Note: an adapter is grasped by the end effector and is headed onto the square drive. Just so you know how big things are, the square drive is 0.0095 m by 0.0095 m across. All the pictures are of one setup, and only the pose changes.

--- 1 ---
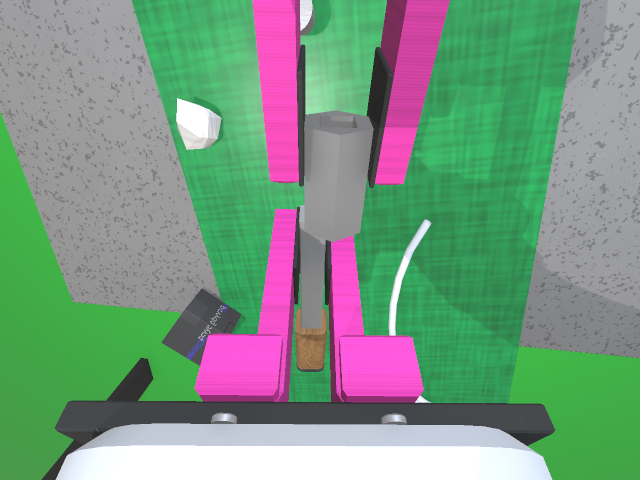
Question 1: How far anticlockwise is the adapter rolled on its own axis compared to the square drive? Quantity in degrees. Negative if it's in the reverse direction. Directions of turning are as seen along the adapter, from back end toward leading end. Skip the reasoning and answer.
0.0

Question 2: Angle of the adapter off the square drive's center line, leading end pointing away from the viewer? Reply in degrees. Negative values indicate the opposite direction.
-4.8

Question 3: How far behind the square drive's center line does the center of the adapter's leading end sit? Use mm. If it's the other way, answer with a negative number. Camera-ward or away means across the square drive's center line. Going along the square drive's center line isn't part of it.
-6

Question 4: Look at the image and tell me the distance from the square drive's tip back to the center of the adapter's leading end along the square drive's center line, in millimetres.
1 mm

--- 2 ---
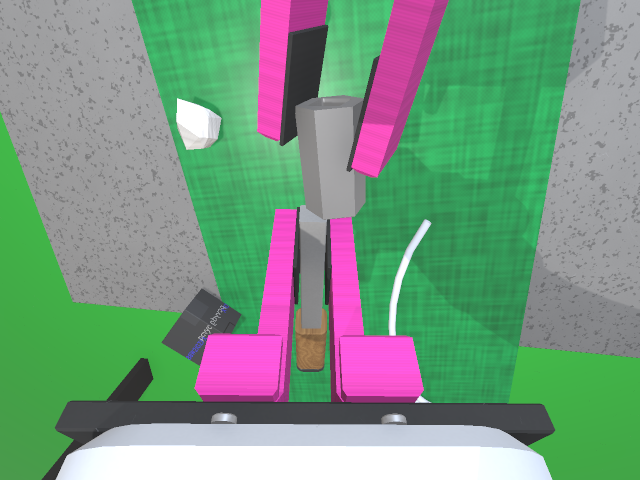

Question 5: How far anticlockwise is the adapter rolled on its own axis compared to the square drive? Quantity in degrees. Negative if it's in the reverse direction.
-25.5

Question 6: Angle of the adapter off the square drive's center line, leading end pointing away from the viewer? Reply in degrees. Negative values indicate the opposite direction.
-8.7

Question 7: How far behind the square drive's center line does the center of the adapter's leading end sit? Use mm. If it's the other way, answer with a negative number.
+1

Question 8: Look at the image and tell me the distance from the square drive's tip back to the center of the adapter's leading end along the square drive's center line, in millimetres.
3 mm
